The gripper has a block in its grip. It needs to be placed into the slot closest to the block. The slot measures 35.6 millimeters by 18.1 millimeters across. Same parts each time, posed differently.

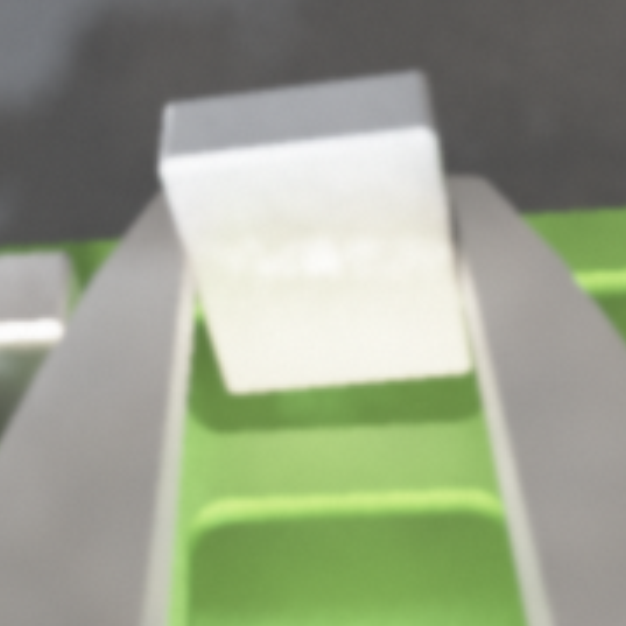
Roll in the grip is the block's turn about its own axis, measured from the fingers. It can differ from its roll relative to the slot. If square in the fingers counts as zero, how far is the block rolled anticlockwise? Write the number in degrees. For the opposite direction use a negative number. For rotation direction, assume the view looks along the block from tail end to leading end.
-1
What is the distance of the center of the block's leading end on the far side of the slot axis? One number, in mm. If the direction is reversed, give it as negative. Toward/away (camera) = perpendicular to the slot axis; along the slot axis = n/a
-1.3
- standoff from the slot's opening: 3.8 mm

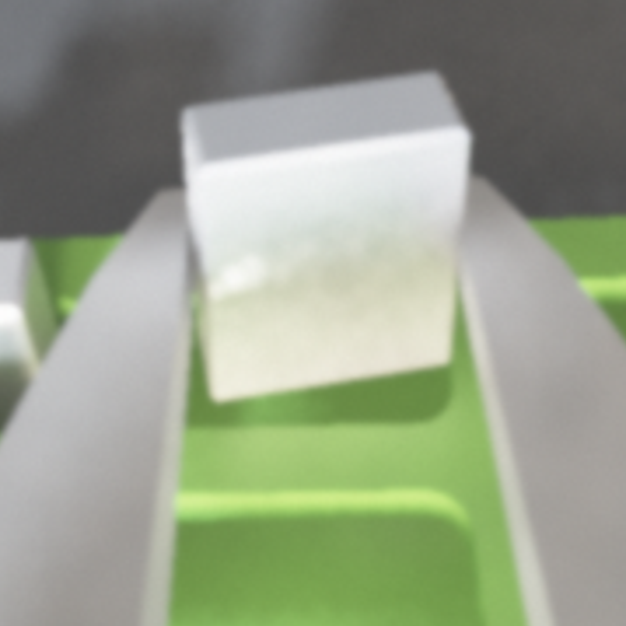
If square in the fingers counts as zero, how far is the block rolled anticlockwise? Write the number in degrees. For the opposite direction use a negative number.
11
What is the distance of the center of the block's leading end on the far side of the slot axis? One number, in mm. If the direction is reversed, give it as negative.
-0.3
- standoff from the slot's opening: 1.5 mm

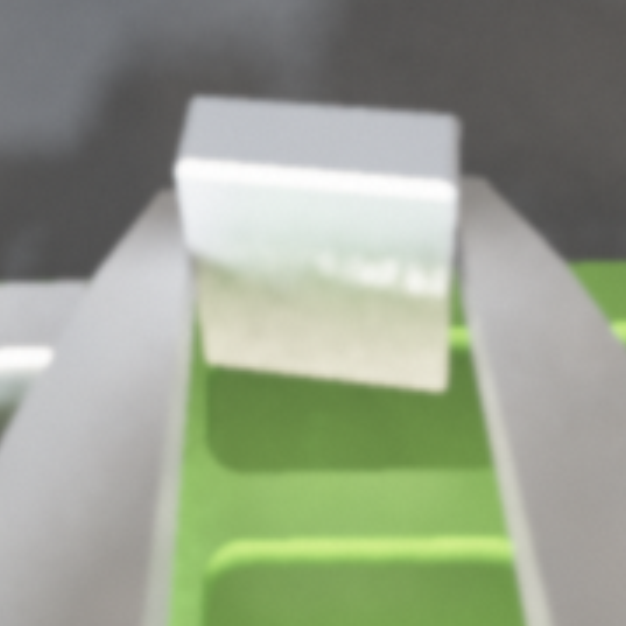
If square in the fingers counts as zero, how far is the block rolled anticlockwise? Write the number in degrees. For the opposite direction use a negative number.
-9
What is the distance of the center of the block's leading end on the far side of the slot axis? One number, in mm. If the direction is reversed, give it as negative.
4.8
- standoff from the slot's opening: 4.7 mm

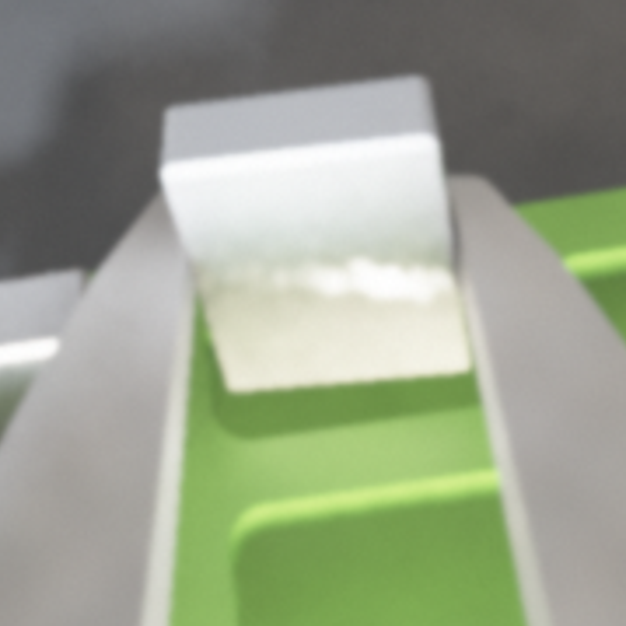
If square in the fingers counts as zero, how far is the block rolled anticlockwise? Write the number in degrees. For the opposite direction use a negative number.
0
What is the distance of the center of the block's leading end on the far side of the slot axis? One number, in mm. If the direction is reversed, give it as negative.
-1.8
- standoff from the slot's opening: 4.4 mm

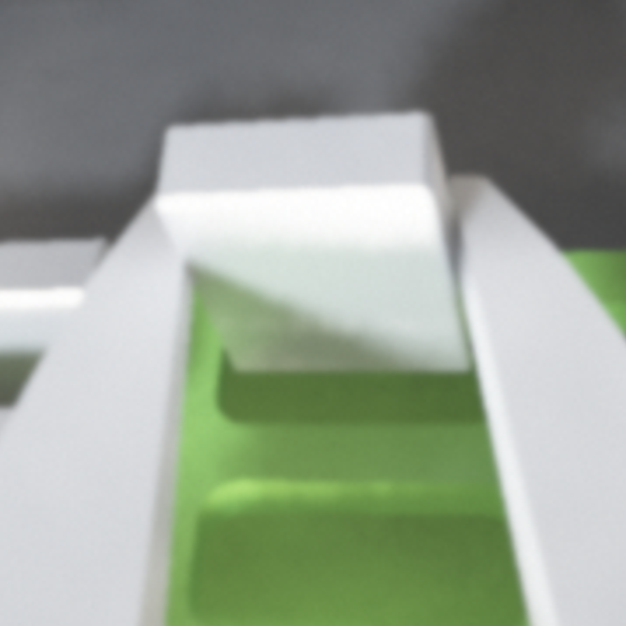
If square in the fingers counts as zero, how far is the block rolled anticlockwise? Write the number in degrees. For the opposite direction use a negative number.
-5
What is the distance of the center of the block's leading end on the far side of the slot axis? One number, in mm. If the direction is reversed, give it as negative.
-2.3
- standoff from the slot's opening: 7.9 mm
